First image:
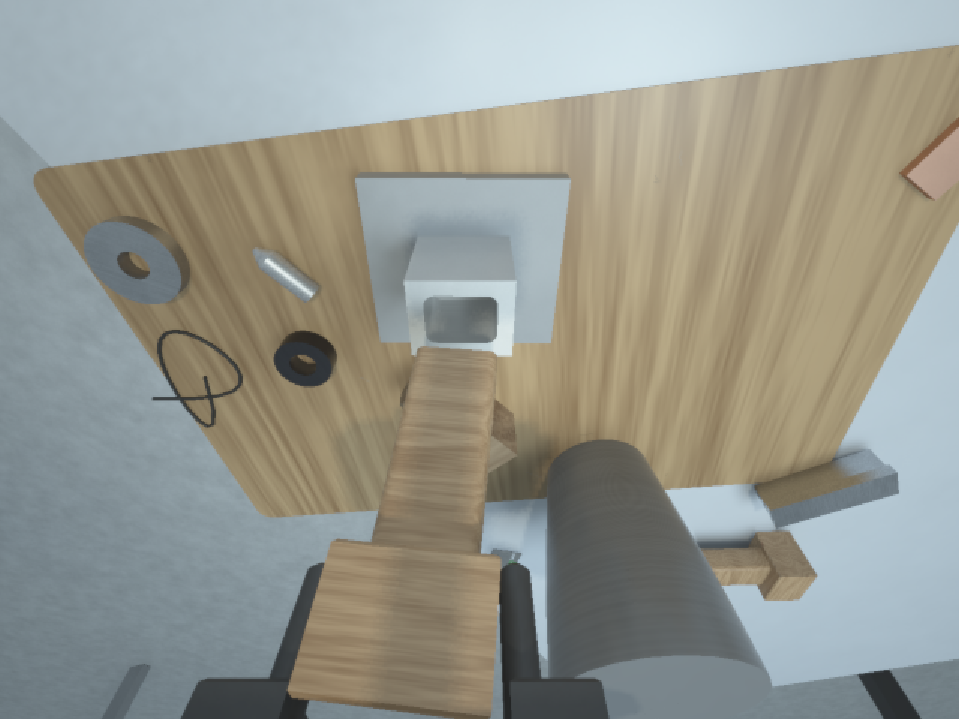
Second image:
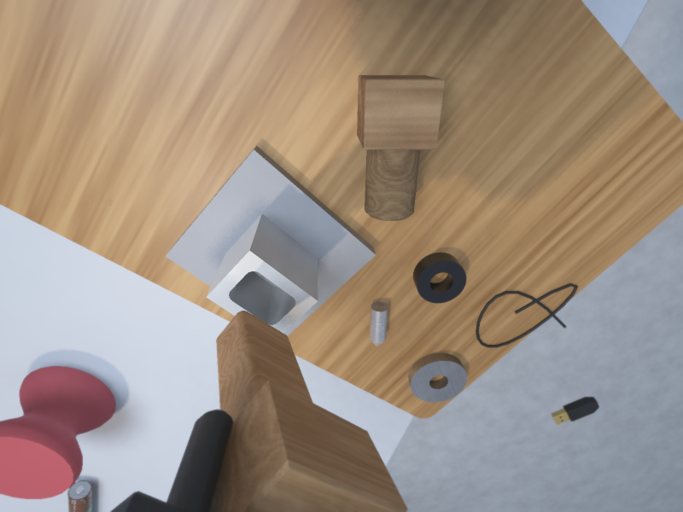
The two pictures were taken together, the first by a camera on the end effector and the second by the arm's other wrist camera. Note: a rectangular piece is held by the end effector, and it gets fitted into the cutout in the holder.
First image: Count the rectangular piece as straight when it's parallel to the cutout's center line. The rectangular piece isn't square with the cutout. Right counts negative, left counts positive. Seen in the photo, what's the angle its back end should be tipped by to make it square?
-4°
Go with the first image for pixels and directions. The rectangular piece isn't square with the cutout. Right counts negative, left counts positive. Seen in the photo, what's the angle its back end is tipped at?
4°
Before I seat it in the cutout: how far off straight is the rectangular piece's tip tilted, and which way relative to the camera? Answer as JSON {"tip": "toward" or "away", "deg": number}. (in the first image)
{"tip": "toward", "deg": 16}
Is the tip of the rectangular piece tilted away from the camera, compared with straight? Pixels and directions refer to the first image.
No
